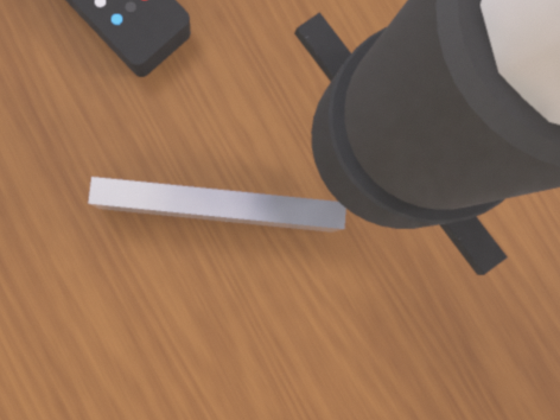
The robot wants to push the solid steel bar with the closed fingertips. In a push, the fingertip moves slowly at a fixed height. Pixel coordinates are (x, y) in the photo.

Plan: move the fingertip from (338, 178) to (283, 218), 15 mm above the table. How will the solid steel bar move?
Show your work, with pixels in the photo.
In the photo, it goes mostly left.
The center of mass is at (216, 205).
The push's line passes below the center of mass.
Pushing left, below the center of mass, turns it clockwise.
Answer: It slides, and turns clockwise by about 15° (seen from above).
